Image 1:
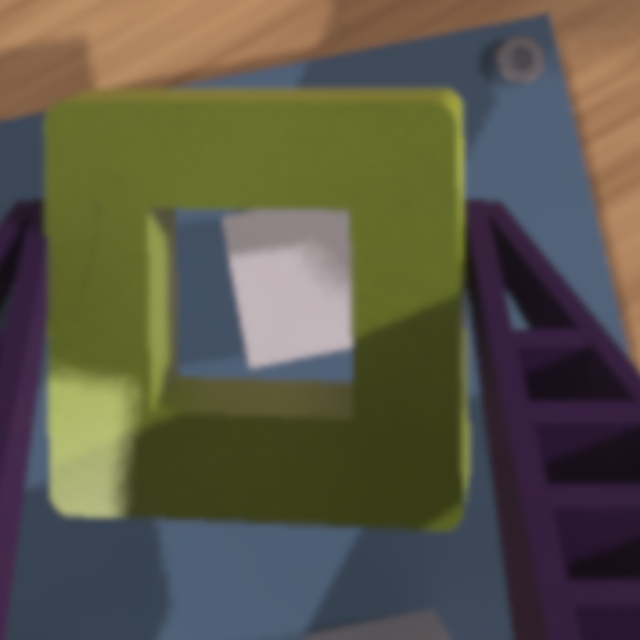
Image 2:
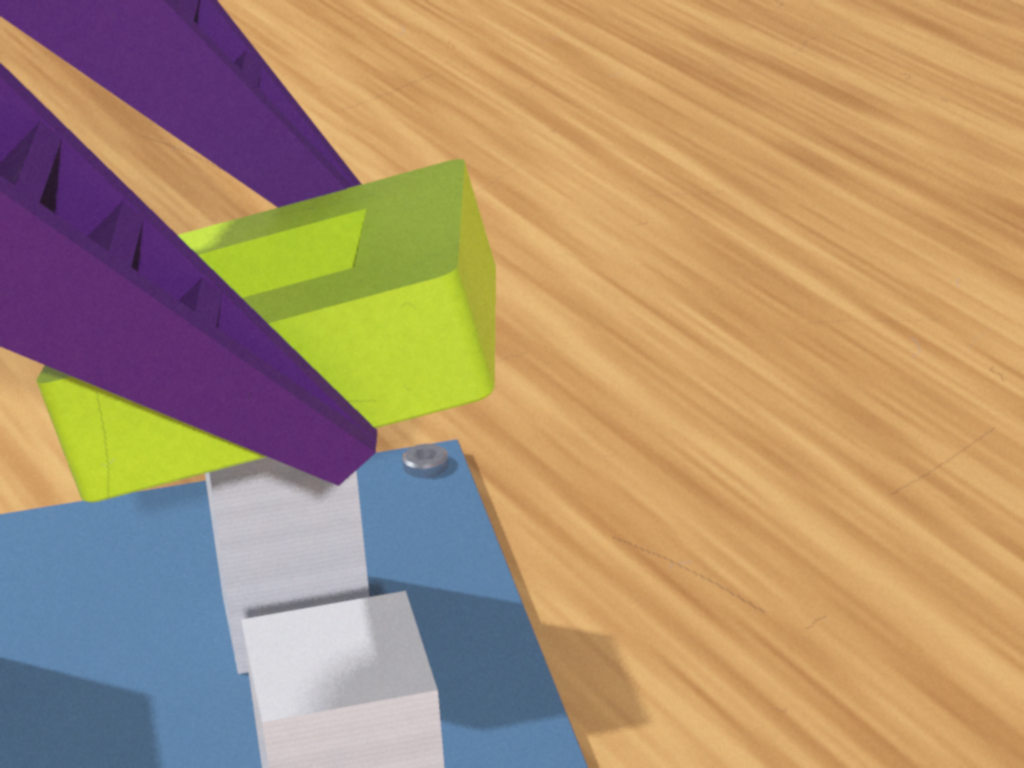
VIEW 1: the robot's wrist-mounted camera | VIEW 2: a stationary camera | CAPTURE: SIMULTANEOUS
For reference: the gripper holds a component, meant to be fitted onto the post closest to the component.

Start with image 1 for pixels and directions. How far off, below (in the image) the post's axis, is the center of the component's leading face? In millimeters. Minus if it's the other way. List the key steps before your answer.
Leading end at [270, 283], post at [308, 277]
Gap along the axis ≈ 27.8 mm
Pushed straight on, it lands at [268, 282]
Its miss has a component of 5.5 px down in the image
Scale that way ≈ 9.45 px/mm
Offset = 5.5 / 9.45 = 0.6 mm
=> 0.6

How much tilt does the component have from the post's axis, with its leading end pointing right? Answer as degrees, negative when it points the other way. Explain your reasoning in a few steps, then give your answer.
Leading end at [270, 283]
10 mm back along its center line: [251, 309]
If it were straight, that would be at [270, 283]
The difference has a component of 19.4 px left
At about 11.53 px/mm, that's 19.4 / 11.53 = 1.7 mm
Its back end leans asin(1.7 / 10) = 10° that way, so its leading end points right
=> 10

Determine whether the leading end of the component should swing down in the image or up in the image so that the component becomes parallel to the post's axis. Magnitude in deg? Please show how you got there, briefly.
Leading end at [270, 283]
10 mm back along its center line: [251, 309]
If it were straight, that would be at [270, 283]
The difference has a component of 25.7 px down in the image
At about 11.91 px/mm, that's 25.7 / 11.91 = 2.2 mm
Its back end leans asin(2.2 / 10) = 13° that way, so its leading end points up in the image
=> Down, 13°

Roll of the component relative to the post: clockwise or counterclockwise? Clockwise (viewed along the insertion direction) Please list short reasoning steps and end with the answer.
Across its leading end, its midline runs from [81, 279] to [465, 287]
Matched to the post, that would run from [86, 316] to [461, 249]
So it's rolled about 11° clockwise
=> Clockwise
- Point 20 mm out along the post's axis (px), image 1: [314, 277]
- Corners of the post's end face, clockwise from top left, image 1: [221, 217], [366, 188], [397, 338], [249, 368]
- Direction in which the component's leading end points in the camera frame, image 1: [0.17, 0.00, 0.99]
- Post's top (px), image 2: [336, 654]
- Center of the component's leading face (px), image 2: [303, 376]
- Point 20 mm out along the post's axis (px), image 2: [316, 476]
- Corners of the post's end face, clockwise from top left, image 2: [241, 619], [405, 590], [437, 690], [262, 722]
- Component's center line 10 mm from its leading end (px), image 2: [269, 274]
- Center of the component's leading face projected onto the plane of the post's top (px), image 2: [332, 626]
